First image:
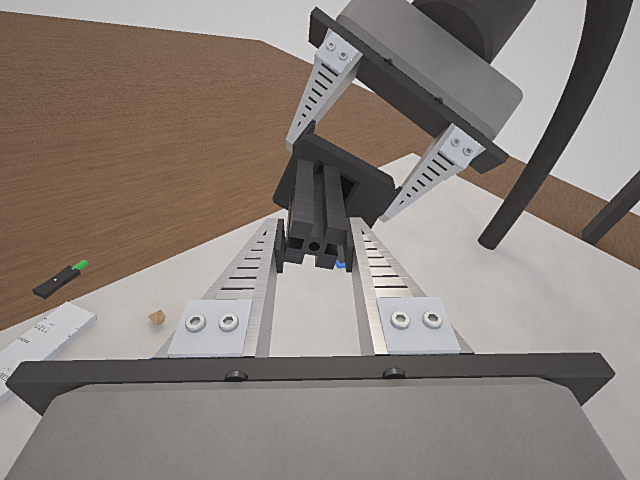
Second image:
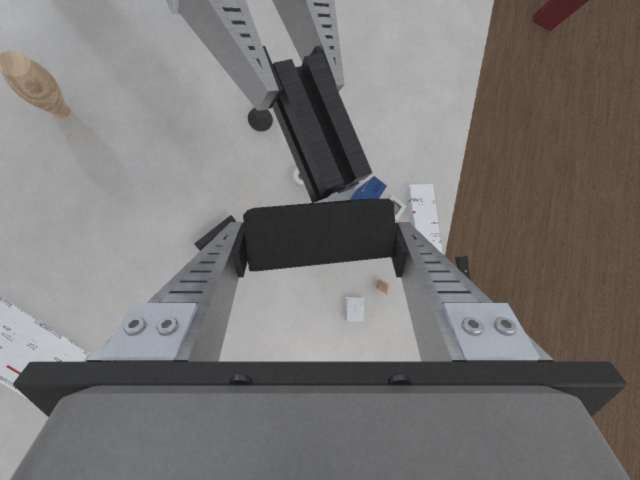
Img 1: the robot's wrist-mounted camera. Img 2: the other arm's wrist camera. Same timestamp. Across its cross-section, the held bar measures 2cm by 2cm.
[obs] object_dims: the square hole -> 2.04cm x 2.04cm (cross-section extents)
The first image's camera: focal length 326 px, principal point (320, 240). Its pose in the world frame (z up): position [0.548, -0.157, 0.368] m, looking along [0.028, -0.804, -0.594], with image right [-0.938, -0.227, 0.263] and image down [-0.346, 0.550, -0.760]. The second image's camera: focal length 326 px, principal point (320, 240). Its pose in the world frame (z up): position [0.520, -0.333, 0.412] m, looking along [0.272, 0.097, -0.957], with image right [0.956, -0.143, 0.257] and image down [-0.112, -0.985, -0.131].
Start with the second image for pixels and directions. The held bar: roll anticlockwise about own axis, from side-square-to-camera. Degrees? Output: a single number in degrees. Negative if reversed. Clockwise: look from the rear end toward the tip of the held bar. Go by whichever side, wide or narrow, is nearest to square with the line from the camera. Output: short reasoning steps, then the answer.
Across its tip, its midline runs from (318, 196) to (362, 181)
Square to the camera, that would run from (318, 198) to (364, 178)
So it's rolled about 25° anticlockwise
=> 25
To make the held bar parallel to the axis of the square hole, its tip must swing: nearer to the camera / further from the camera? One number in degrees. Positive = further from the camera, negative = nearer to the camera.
8
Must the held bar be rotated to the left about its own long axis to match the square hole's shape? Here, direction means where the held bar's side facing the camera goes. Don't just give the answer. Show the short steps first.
Across its tip, its midline runs from (318, 196) to (362, 181)
Matched to the square hole, that would run from (317, 198) to (363, 179)
So it's rolled about 12° to the right
=> Yes
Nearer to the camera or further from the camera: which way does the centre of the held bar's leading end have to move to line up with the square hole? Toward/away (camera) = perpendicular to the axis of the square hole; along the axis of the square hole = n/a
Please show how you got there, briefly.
The second image: tip at (341, 188), square hole at (320, 203)
The first image: tip at (313, 181), square hole at (327, 191)
Let g be the gap along the axis, d the offset away from the second image's camera, and s the offset to the right in the second image
s ≈ 8.6 mm
In the second image it looks 5.0 mm out along the axis: 1.0 g + 0.02 d = 5.0
In the first image it looks -0.4 mm out along the axis: 0.26 g + 0.96 d - 0.1 s = -0.4
Solving: g = 5.0 mm, d = -0.9 mm
=> Further
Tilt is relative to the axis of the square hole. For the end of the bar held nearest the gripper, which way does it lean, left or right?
left
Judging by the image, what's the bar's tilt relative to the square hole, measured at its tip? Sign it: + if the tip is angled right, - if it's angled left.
18°
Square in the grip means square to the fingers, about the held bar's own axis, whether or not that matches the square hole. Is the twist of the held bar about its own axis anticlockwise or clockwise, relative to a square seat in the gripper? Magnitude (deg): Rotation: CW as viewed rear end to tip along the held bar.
Clockwise, 14 degrees
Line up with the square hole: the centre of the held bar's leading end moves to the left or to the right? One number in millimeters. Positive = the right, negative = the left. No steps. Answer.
-8.6
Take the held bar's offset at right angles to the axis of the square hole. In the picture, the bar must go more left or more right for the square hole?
More left
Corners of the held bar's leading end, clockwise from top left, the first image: (297, 158), (338, 167), (328, 202), (289, 194)
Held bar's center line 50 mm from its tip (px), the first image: (314, 246)
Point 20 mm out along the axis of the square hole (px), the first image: (321, 201)
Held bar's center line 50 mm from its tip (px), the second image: (293, 74)
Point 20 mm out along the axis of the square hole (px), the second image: (316, 152)
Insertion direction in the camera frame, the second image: [0.08, 0.99, 0.13]
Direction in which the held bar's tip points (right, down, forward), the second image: [0.38, 0.92, -0.03]
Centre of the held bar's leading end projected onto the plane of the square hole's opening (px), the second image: (341, 201)
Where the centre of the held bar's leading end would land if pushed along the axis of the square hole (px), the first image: (315, 179)
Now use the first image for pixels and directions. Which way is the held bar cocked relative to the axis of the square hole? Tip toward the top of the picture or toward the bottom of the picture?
Up
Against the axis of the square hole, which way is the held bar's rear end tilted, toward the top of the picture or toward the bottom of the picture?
Down
